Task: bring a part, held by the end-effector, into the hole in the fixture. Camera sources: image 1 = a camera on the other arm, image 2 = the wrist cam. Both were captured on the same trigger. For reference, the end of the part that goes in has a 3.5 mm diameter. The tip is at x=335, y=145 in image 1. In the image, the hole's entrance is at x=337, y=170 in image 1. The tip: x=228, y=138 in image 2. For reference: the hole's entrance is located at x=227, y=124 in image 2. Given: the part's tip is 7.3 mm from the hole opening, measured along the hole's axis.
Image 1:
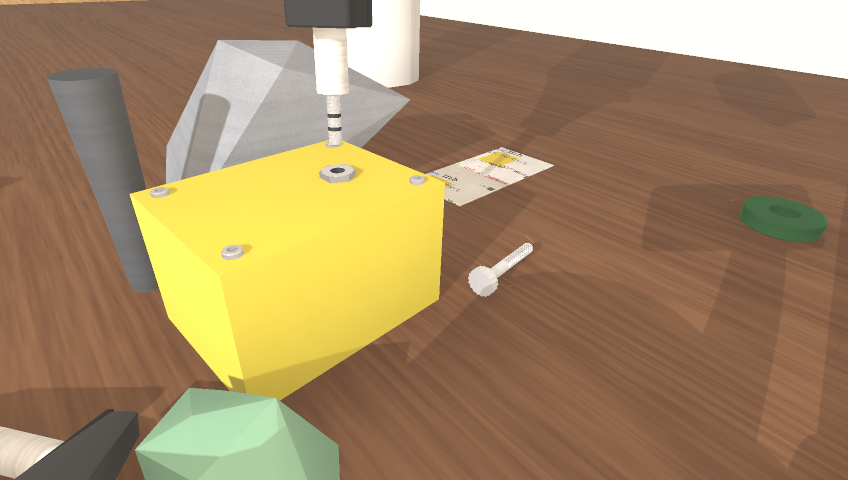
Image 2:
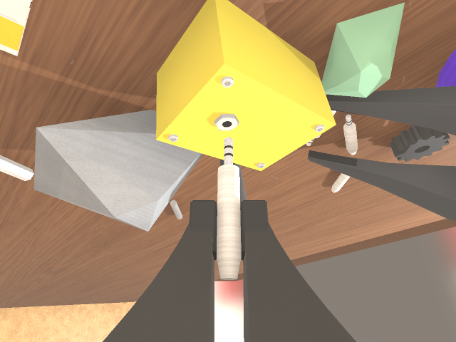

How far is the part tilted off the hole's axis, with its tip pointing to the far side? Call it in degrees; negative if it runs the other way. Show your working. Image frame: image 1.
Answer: Tip at x=335, y=145
20 mm back along its center line: x=331, y=68
If it were straight, that would be at x=330, y=69
The difference has a component of 1.7 px to the far side
At about 0.81 px/mm, that's 1.7 / 0.81 = 2.1 mm
Its back end leans asin(2.1 / 20) = 6° that way, so its tip points to the near side
Answer: -6
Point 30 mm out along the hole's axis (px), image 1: x=329, y=58
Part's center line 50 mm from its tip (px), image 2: x=228, y=267
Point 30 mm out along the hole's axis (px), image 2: x=235, y=189
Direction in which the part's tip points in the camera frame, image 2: [0.00, -0.89, 0.46]
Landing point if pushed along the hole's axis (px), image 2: x=226, y=124
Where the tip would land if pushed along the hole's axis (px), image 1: x=337, y=170
